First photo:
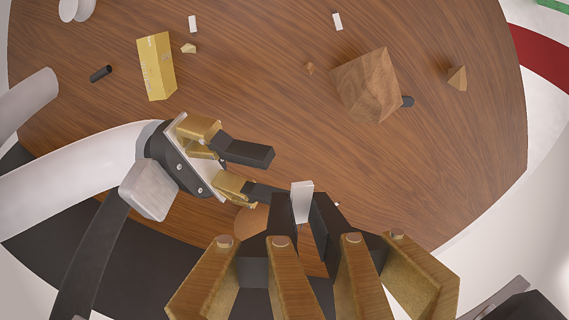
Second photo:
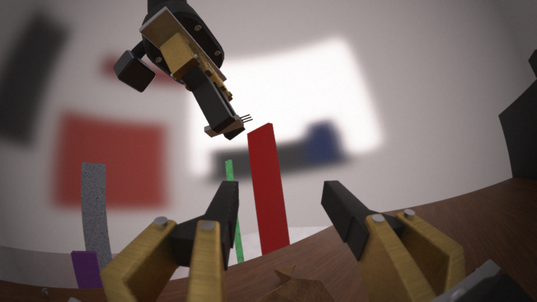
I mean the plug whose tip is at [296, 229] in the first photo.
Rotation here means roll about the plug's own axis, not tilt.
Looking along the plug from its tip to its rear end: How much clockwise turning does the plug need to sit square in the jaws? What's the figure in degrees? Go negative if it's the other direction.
-11
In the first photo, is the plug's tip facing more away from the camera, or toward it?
away
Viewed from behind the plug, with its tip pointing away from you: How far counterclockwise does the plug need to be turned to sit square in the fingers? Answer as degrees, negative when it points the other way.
-11
